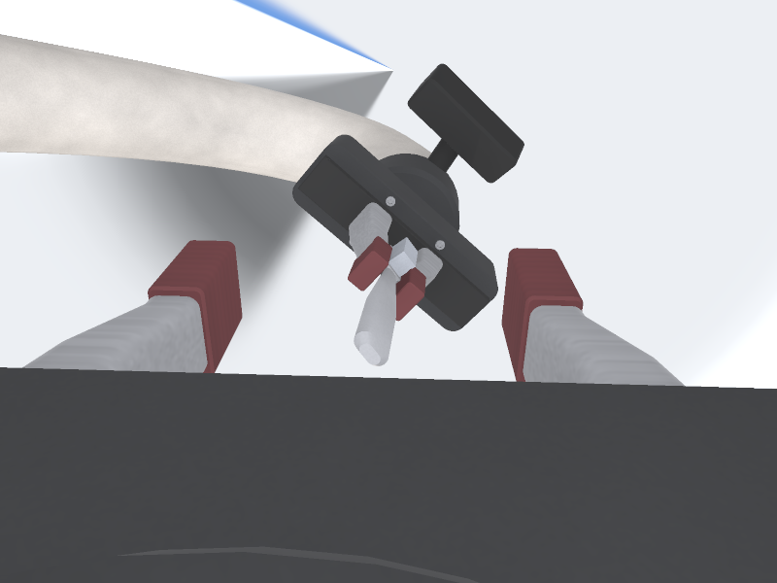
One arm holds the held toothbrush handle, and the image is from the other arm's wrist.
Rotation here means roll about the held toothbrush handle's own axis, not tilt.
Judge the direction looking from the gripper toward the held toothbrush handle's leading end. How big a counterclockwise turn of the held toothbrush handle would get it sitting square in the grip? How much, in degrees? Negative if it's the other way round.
-12.4
